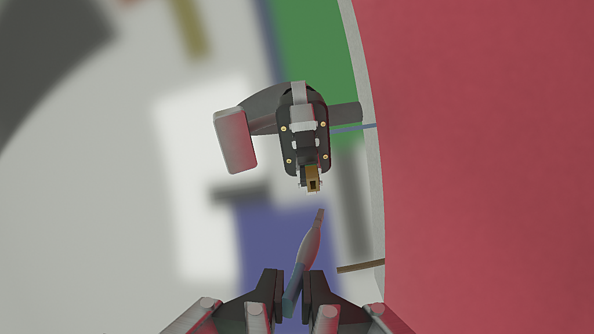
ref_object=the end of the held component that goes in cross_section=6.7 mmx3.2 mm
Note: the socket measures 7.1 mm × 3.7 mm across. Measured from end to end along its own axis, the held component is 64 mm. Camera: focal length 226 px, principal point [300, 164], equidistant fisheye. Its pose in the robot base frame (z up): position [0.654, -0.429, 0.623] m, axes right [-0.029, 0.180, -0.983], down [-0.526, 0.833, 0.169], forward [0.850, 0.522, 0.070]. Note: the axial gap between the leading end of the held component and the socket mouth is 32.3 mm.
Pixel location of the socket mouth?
[313, 185]
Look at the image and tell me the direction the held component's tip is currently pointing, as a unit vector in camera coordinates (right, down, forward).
[0.26, -0.35, 0.90]
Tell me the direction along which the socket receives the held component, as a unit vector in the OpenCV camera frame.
[-0.04, -0.52, 0.85]
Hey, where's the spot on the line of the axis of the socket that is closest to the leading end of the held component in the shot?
[317, 219]
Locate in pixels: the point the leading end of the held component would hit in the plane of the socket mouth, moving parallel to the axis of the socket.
[315, 179]
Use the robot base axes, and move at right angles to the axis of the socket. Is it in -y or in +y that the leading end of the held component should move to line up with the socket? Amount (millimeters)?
4.1 mm +y
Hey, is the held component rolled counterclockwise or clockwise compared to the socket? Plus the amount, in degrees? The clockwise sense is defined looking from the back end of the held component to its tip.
Unclear from this view: probably between 13° clockwise and 18° counterclockwise. A closer look or another angle would help.
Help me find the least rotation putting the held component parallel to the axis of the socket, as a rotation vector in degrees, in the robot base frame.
[0, -15, -13]
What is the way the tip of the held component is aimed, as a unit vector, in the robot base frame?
[0.94, 0.22, -0.25]
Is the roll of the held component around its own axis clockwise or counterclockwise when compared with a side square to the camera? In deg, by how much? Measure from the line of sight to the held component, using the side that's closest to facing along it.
Hard to tell from this view: somewhere between 1° counterclockwise and 31° counterclockwise. I'd look again from closer, or from another side.
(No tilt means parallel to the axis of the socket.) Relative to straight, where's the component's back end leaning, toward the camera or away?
It's leaning toward the camera.
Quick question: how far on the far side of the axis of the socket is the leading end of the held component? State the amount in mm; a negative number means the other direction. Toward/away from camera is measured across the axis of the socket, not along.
-4.1
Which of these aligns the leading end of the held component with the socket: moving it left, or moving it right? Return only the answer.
Left
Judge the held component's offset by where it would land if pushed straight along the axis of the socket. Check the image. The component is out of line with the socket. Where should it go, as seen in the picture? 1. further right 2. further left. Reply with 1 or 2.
2
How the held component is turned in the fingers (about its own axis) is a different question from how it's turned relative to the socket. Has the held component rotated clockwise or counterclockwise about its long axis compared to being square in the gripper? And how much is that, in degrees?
Hard to tell from this view: somewhere between 13° clockwise and 17° counterclockwise. I'd look again from closer, or from another side.
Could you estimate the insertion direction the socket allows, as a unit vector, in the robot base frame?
[1.00, 0.00, 0.01]
